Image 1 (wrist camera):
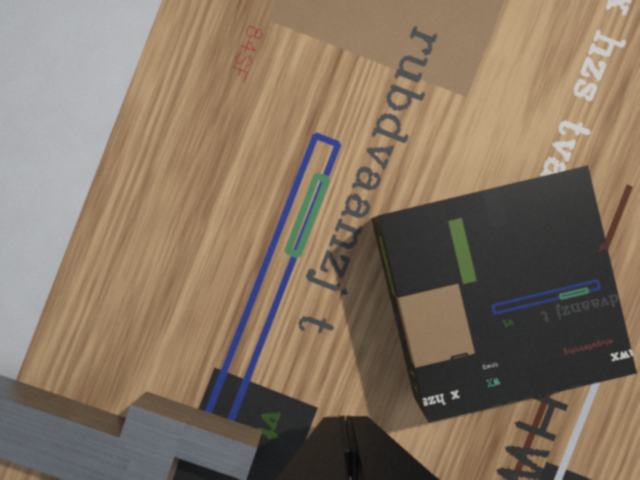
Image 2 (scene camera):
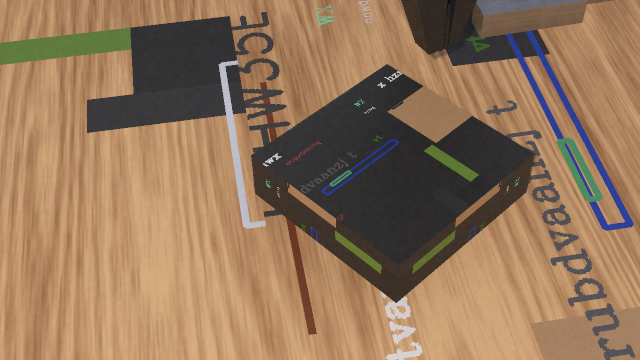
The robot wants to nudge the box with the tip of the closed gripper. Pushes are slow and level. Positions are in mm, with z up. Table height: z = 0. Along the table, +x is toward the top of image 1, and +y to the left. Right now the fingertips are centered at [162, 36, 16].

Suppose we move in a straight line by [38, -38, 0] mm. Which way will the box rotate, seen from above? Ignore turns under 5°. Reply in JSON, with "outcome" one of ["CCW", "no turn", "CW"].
{"outcome": "no turn"}
